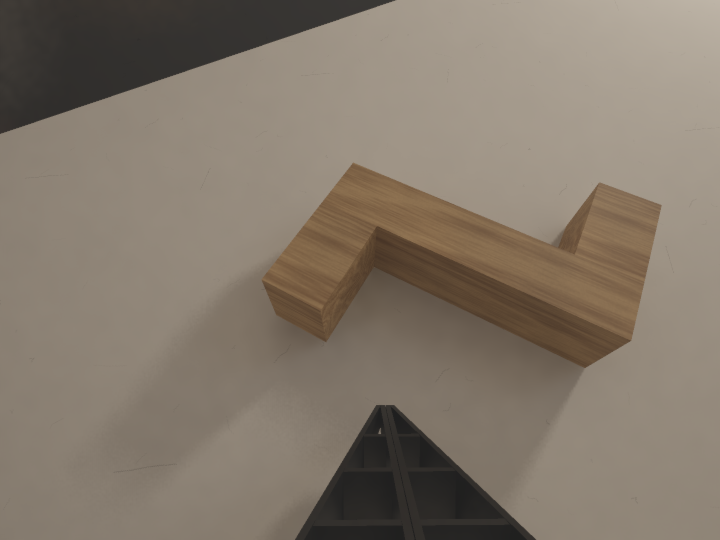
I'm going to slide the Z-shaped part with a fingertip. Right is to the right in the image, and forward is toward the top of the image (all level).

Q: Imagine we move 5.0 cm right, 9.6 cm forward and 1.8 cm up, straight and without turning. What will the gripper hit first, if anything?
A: The Z-shaped part
